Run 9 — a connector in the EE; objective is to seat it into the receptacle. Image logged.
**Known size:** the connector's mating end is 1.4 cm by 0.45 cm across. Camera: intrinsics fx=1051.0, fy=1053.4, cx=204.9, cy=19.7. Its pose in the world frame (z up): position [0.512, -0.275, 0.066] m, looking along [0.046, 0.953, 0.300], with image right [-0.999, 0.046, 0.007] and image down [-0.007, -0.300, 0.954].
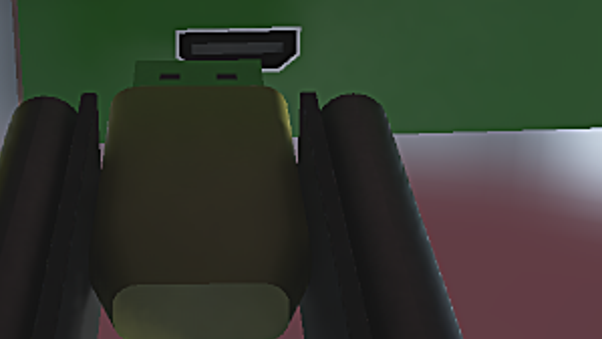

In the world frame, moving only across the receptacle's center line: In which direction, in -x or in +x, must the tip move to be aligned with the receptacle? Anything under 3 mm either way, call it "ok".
-x
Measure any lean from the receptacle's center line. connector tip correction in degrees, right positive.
-3.7
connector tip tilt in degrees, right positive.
3.7
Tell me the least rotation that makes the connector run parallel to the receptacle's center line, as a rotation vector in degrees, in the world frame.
[7, -1, -3]
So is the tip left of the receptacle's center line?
yes
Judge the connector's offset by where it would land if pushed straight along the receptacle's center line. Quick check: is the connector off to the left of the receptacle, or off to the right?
It's off to the left.
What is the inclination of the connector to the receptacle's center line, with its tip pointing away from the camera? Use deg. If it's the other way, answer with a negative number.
-6.0
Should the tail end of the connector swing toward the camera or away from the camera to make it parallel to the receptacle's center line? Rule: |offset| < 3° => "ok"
toward
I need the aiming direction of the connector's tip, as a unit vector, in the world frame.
[0.06, 0.99, -0.11]
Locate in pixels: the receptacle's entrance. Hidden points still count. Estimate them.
(238, 50)
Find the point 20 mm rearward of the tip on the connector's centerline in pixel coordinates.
(199, 172)
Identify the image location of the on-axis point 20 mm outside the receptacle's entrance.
(254, 113)
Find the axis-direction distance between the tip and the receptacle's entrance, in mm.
8.9 mm
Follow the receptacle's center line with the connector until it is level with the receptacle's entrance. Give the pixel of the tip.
(194, 51)
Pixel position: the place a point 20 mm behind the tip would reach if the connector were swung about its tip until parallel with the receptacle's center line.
(208, 151)
